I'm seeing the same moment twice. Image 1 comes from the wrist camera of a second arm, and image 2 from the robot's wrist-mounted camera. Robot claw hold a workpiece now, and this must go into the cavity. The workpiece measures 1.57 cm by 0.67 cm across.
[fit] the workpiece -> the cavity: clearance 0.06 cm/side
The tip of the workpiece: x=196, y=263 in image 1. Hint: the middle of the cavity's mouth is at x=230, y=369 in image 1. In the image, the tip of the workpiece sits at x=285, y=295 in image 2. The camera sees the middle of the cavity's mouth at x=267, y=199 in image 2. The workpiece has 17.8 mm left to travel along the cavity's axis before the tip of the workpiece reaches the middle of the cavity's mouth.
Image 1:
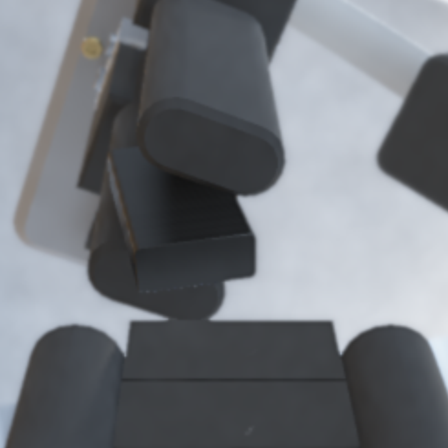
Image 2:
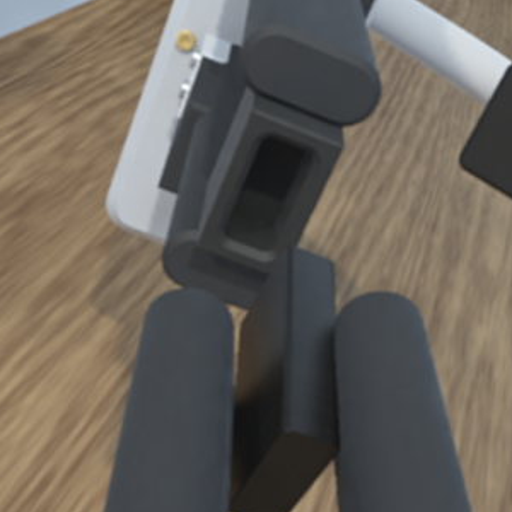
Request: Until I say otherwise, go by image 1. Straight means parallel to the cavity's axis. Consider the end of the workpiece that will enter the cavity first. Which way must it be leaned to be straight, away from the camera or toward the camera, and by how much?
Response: Toward the camera, 4°

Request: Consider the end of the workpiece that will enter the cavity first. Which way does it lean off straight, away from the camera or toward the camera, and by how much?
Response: Away from the camera, 4°

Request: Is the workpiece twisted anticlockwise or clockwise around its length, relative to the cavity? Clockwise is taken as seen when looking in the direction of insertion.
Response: clockwise

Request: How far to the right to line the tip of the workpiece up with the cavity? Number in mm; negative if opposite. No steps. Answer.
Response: 3.9

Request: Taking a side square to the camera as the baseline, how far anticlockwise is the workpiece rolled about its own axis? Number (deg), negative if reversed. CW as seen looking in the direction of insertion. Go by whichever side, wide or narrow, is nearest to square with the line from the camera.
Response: 15

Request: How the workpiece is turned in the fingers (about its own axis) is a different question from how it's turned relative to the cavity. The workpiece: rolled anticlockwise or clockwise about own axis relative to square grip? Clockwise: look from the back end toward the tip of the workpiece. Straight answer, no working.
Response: clockwise

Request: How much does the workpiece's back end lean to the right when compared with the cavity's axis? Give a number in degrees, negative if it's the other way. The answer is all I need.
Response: -11

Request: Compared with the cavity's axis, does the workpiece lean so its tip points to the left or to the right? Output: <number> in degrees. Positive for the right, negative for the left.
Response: 11

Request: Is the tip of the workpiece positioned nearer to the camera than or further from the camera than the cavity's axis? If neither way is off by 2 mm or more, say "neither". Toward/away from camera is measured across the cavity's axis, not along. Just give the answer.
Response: nearer

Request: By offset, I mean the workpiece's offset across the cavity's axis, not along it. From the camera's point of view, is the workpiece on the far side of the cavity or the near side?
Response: The near side

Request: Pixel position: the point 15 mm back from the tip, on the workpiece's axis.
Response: x=177, y=209

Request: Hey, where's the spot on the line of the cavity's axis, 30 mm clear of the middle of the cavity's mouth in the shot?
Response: x=226, y=253

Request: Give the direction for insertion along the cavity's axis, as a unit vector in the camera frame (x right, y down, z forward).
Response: [0.00, 0.52, -0.85]

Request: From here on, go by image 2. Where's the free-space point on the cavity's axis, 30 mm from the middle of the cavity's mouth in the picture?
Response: x=261, y=306

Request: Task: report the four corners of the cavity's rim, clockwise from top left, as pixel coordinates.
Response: x=264, y=135, x=317, y=157, x=270, y=258, x=220, y=239

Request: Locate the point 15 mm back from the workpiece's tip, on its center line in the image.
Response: x=283, y=380

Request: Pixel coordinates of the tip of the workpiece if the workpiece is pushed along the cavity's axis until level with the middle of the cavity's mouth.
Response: x=286, y=234

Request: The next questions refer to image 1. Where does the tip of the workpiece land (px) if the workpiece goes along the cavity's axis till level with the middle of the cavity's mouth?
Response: x=195, y=335
